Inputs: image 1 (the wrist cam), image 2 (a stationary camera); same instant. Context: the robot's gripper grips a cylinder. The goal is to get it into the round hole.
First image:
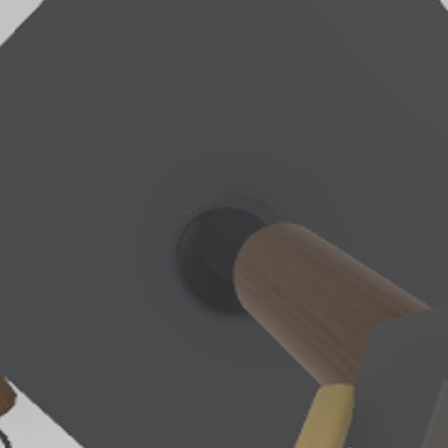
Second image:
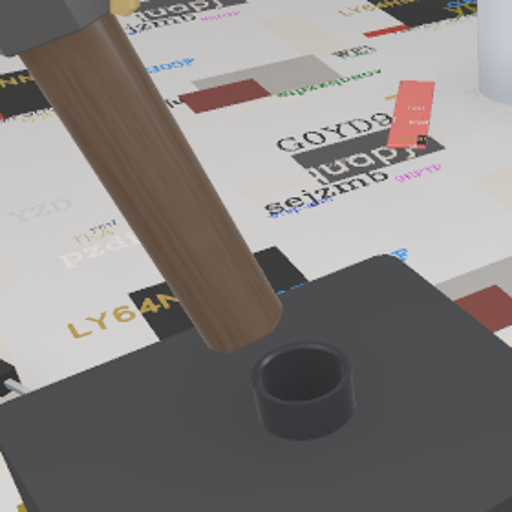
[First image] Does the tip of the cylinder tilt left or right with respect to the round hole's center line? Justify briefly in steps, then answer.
Tip at (281, 273)
50 mm back along its center line: (366, 341)
If it were straight, that would be at (262, 338)
The difference has a component of 102.6 px right
At about 6.17 px/mm, that's 102.6 / 6.17 = 16.6 mm
Its rear end leans asin(16.6 / 50) = 19° that way, so its tip points left
So: Left
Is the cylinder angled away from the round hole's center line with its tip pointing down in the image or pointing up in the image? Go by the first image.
Up
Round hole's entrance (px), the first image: (230, 263)
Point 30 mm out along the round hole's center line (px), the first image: (214, 295)
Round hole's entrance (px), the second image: (301, 371)
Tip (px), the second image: (248, 330)
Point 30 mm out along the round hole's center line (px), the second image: (287, 277)
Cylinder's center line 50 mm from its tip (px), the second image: (142, 157)
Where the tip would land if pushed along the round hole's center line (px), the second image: (256, 372)
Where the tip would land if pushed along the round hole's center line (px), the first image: (285, 260)
